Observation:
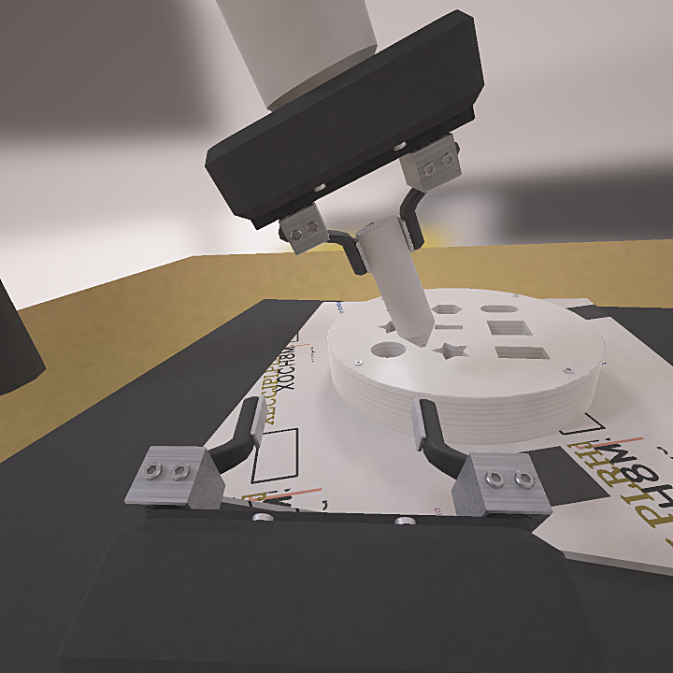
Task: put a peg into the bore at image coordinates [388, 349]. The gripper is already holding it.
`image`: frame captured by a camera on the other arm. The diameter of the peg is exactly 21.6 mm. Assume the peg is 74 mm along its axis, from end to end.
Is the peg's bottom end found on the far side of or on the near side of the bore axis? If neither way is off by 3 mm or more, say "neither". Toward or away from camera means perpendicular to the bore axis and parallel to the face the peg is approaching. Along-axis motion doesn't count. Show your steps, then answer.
Tip at (423, 345), bore at (388, 349)
Gap along the axis ≈ 23.9 mm
Pushed straight in, it lands at (422, 380)
Its miss has a component of 31.1 px to the near side
Scale that way ≈ 0.74 px/mm
Offset = 31.1 / 0.74 = 42.0 mm
Answer: near side
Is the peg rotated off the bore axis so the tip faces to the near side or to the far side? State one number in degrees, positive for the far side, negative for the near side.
5
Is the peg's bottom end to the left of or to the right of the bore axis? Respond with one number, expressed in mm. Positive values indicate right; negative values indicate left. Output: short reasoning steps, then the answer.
Tip at (423, 345), bore at (388, 349)
Gap along the axis ≈ 23.9 mm
Pushed straight in, it lands at (422, 380)
Its miss has a component of 33.7 px right
Scale that way ≈ 1.52 px/mm
Offset = 33.7 / 1.52 = 22.2 mm
Answer: 22.2
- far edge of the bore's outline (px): (388, 341)
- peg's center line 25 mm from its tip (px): (408, 309)
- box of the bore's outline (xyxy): [370, 341, 406, 357]
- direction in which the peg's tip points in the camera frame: [0.42, 0.81, 0.41]
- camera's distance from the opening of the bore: 24.8 cm
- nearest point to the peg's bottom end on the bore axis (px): (387, 319)
